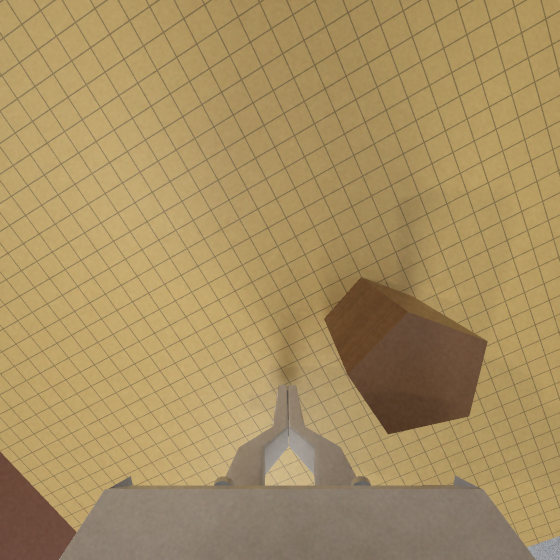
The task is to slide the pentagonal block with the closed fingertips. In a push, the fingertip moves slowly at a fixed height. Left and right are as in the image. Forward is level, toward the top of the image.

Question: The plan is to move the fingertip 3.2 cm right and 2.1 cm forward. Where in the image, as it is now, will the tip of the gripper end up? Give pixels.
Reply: (358, 354)

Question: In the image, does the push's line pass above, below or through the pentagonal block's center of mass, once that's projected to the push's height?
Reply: Below it

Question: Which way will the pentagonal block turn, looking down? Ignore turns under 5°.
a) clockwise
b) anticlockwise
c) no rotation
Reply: b

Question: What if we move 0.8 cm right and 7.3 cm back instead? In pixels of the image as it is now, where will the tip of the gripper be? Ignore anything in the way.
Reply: (300, 515)

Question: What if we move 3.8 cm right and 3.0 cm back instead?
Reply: (365, 447)

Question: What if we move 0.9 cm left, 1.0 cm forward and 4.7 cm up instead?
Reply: (257, 474)
